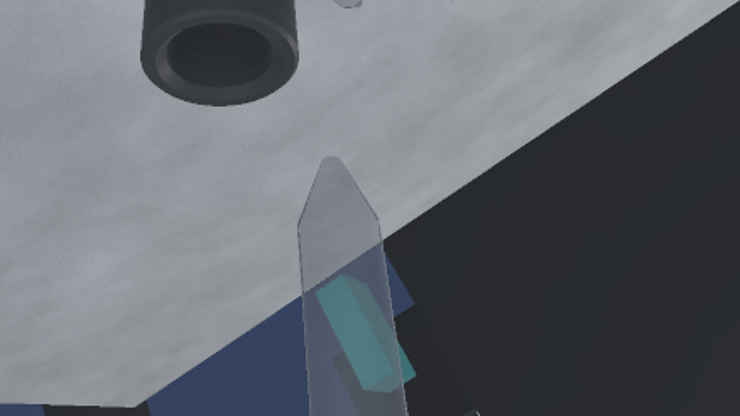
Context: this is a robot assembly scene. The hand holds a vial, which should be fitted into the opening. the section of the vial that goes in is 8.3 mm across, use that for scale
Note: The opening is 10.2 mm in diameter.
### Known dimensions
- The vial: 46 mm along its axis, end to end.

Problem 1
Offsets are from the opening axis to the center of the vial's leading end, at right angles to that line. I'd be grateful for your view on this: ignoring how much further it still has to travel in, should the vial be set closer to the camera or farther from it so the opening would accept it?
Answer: closer
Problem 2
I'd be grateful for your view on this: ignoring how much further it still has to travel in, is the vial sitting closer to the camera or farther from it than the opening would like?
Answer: farther
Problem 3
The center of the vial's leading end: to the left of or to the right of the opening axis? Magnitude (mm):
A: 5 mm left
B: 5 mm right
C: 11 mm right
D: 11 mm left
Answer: C
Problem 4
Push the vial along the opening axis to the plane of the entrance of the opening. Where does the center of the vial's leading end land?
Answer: x=330, y=154
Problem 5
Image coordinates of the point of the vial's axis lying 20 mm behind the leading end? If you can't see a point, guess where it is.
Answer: x=351, y=352
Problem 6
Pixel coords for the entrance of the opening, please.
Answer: x=219, y=64
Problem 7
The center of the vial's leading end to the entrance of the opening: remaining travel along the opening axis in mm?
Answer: 1 mm
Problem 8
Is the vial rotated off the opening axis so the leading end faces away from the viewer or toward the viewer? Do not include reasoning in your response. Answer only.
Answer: Away
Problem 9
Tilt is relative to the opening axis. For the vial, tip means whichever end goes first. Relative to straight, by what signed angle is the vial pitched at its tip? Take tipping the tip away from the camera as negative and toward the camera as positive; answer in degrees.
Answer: -2°
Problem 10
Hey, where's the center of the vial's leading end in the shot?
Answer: x=331, y=161
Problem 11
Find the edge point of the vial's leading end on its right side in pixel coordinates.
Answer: x=340, y=160
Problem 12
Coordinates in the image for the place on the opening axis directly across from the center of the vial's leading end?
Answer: x=219, y=71
